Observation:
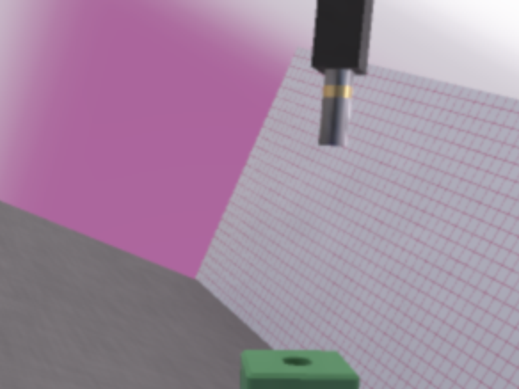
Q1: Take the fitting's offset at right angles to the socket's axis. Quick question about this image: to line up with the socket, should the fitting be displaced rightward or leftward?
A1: It should be displaced leftward.
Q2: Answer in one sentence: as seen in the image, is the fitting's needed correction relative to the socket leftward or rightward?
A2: Its needed correction is leftward.
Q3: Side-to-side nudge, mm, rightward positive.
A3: -2.0 mm
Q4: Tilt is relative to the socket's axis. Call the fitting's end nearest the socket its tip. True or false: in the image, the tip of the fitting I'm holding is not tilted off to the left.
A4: False
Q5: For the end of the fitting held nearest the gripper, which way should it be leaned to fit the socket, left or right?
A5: left
